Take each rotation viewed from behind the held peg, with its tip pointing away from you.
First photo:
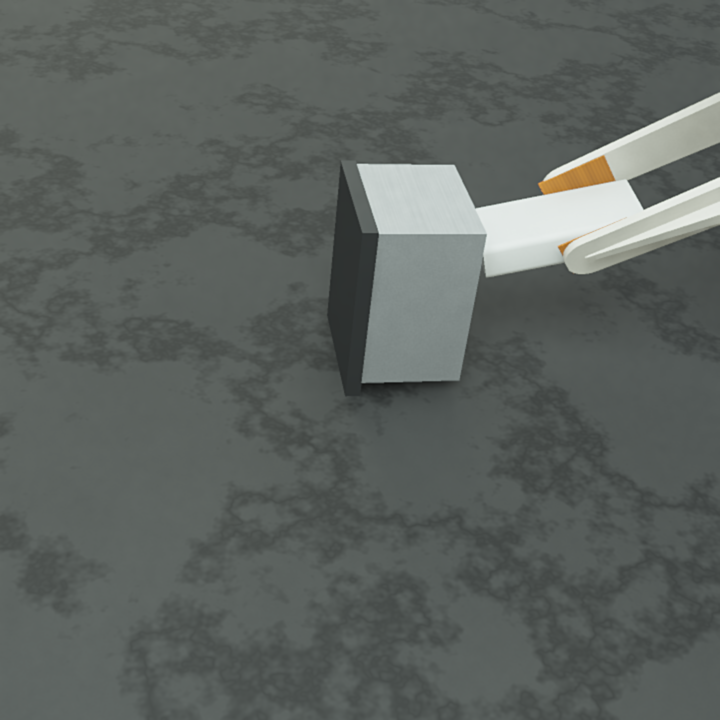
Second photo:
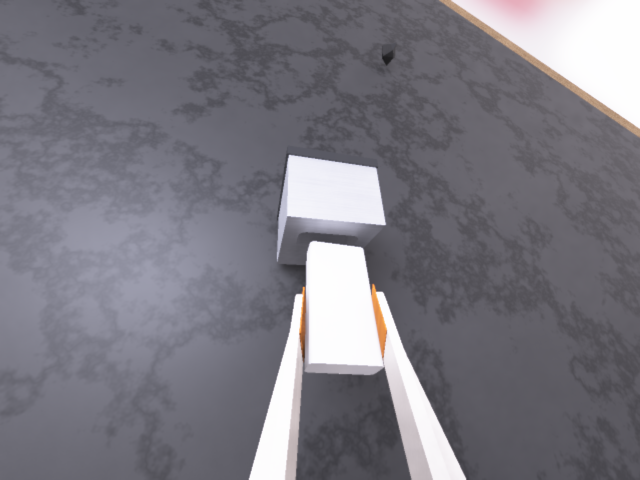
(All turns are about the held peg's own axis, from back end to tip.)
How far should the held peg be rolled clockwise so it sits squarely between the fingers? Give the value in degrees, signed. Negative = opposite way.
-15
